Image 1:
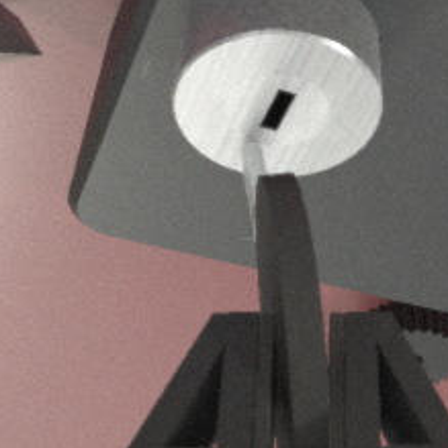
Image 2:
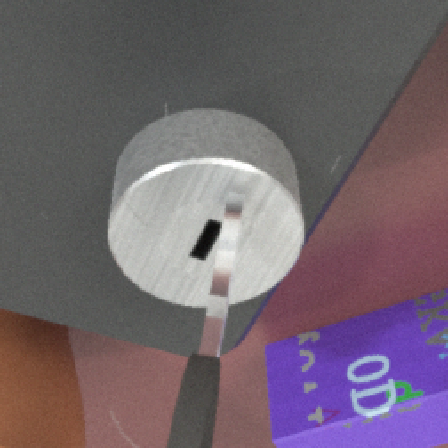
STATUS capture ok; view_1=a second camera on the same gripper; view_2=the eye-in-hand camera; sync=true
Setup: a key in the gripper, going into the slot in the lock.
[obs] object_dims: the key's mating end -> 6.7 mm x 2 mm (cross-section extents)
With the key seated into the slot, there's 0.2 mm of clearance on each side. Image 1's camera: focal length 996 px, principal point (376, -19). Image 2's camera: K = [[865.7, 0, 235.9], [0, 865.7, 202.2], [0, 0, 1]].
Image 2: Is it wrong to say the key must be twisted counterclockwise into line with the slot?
Yes
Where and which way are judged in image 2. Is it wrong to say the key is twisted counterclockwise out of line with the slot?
No
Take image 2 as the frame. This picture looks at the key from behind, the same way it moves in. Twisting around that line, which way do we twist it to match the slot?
Clockwise.
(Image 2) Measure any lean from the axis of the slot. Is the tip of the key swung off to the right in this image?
Yes.
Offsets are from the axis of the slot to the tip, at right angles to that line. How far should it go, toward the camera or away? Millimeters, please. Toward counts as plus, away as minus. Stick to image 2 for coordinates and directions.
-7 mm
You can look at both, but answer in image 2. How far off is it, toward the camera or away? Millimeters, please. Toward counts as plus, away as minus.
+7 mm
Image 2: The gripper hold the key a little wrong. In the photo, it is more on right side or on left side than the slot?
Right side
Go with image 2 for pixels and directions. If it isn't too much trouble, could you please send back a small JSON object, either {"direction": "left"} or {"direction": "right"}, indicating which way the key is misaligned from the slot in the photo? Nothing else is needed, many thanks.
{"direction": "right"}
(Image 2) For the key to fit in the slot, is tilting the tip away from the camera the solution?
Yes
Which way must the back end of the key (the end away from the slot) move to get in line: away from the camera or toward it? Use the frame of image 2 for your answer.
Toward it
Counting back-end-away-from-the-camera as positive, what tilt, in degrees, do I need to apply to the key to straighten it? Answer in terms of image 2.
-22 degrees
